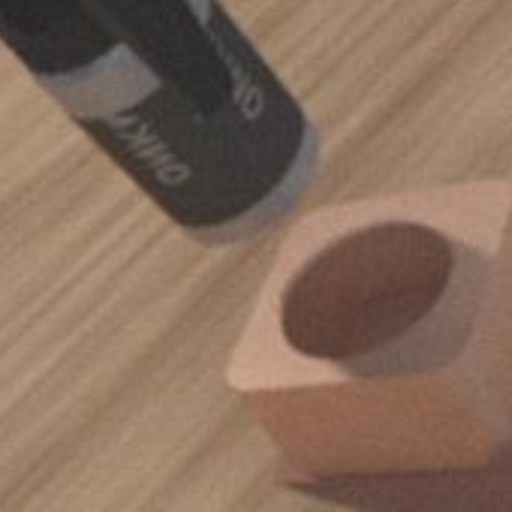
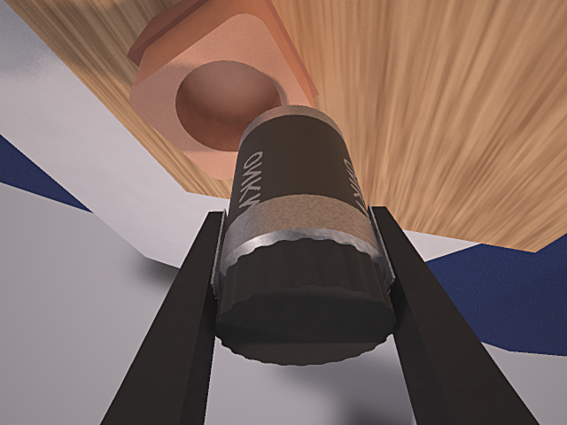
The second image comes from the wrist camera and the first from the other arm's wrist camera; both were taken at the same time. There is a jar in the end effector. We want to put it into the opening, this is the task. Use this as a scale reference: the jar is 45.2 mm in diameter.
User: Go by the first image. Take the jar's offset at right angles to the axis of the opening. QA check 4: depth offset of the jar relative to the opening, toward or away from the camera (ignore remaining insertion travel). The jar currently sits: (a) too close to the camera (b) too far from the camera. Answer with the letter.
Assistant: b
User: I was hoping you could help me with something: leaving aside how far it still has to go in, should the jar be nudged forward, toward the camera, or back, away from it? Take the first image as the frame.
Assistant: forward
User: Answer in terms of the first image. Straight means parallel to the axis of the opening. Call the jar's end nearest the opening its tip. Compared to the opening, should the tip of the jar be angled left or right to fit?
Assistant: Left.
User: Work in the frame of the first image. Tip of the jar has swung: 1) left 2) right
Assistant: 2
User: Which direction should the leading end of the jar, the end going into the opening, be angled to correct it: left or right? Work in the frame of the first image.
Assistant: left
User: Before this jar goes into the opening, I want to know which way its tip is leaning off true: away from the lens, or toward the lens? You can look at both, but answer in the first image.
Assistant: Away from the lens
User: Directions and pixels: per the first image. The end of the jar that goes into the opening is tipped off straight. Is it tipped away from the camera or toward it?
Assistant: away
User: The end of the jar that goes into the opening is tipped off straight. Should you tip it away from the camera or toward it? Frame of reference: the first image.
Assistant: toward
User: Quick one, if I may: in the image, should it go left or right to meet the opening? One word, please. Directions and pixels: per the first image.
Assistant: right
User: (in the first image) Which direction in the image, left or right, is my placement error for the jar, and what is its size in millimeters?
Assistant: Left, 10.3 mm
